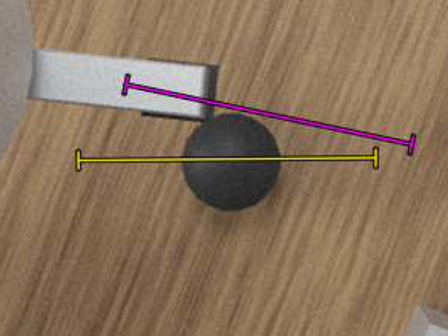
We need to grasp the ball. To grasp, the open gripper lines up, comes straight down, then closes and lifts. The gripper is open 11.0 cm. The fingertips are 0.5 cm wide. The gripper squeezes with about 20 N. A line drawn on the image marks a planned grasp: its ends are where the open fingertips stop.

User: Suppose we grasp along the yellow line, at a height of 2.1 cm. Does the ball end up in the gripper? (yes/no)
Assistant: yes
